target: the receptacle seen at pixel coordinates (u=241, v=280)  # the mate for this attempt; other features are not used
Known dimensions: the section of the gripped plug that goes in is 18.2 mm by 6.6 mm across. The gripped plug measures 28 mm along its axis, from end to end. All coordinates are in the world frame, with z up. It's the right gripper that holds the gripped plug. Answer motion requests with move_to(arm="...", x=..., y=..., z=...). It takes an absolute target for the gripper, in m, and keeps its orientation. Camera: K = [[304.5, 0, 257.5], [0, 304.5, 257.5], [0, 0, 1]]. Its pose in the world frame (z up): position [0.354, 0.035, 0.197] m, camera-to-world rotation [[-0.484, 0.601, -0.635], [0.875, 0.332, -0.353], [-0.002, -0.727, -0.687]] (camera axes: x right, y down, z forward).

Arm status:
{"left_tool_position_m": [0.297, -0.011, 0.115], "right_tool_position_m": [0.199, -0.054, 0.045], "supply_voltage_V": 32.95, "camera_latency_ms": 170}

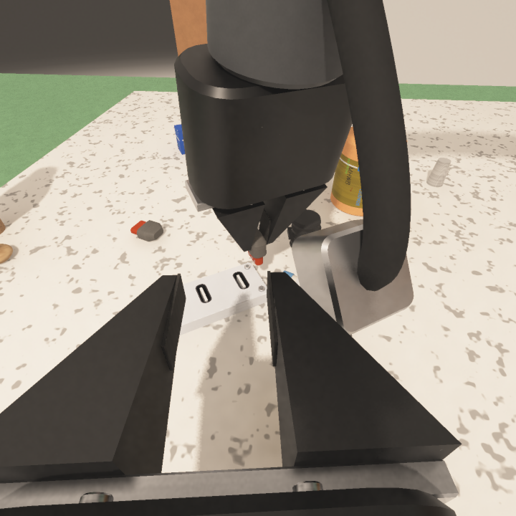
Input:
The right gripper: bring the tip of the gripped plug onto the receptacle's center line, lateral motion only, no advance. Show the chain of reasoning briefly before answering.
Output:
Now at [0.199, -0.054, 0.045]
Move by [0.014, -0.006, 0.000]
x: 0.199 + 0.014 = 0.213
y: -0.054 - 0.006 = -0.060
z: 0.045 + 0.000 = 0.045
So: move_to(arm="right", x=0.213, y=-0.060, z=0.045)
